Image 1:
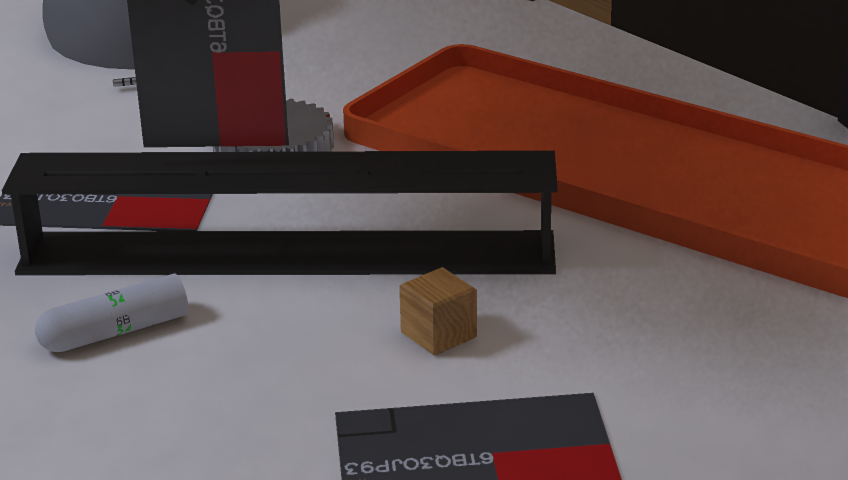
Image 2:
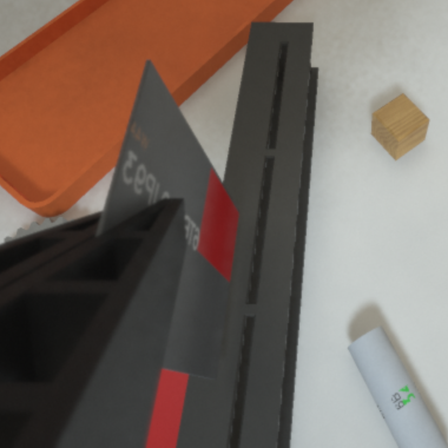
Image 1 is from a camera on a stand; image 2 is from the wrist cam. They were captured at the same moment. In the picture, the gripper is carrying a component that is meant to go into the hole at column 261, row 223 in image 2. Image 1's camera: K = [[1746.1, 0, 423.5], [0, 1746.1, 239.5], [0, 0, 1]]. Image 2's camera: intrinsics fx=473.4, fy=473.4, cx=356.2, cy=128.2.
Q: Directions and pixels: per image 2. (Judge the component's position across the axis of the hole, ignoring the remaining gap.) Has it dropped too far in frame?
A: Yes
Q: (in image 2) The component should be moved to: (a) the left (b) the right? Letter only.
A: b
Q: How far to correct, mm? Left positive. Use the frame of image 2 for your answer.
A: -7.2 mm
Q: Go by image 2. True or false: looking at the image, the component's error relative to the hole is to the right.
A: False
